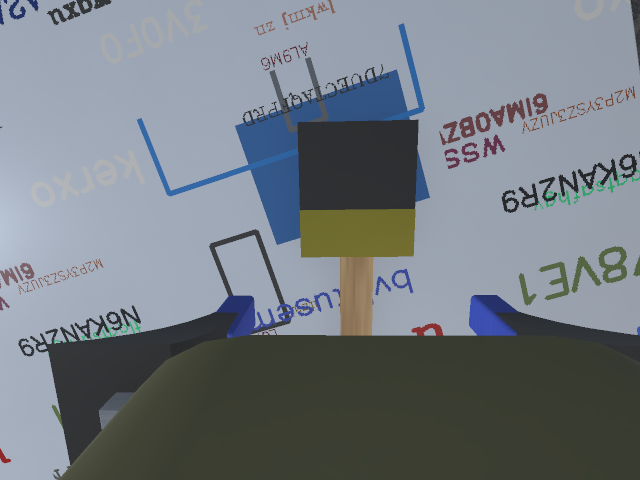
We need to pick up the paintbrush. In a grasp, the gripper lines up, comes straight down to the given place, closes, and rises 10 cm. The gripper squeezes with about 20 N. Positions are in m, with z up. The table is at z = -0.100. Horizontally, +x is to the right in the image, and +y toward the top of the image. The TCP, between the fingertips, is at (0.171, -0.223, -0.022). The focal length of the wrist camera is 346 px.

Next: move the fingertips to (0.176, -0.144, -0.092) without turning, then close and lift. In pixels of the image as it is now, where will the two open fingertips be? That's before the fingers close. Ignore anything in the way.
(287, 113) and (439, 109)

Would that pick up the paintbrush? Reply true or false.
false
